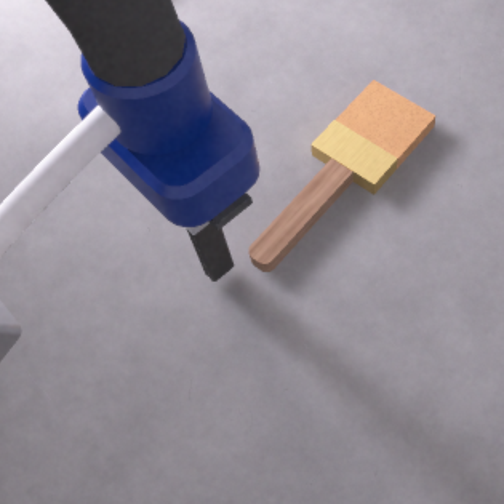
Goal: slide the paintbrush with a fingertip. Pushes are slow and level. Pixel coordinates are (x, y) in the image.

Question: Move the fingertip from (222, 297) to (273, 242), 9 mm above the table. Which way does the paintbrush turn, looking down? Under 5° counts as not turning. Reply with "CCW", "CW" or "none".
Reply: none
